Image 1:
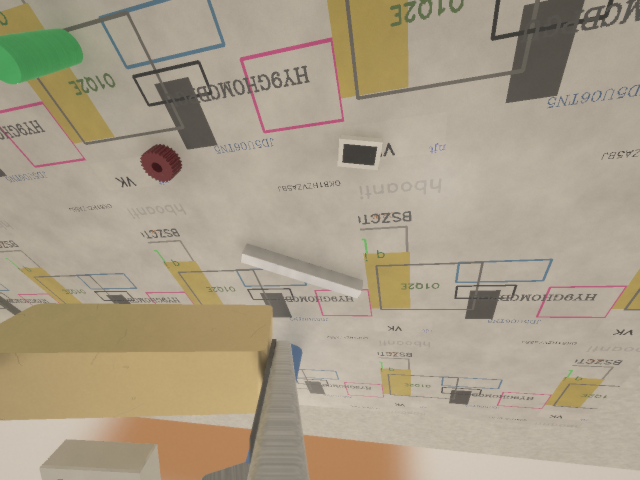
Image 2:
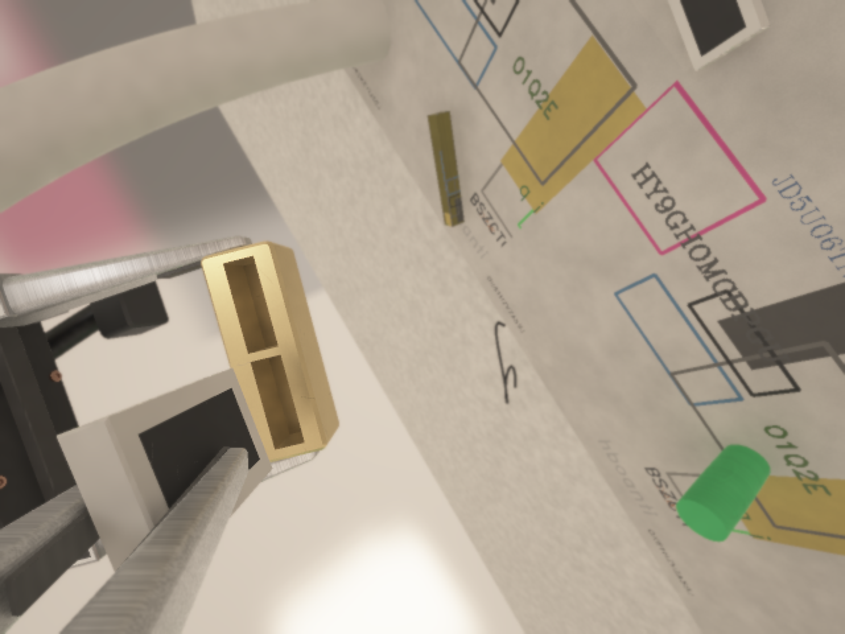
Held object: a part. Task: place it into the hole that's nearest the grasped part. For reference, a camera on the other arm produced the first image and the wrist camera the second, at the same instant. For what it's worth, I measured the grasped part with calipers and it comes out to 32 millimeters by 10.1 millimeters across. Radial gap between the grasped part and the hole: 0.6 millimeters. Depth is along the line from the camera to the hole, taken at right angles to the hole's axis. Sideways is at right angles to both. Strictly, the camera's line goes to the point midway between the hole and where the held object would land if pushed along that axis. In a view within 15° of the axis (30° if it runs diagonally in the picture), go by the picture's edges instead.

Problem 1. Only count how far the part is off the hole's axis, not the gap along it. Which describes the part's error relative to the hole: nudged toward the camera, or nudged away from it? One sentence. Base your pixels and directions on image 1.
It's nudged toward the camera.
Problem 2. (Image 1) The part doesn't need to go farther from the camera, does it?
Yes, it does.
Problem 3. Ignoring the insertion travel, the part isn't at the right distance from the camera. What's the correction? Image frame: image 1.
Move it farther from the camera.
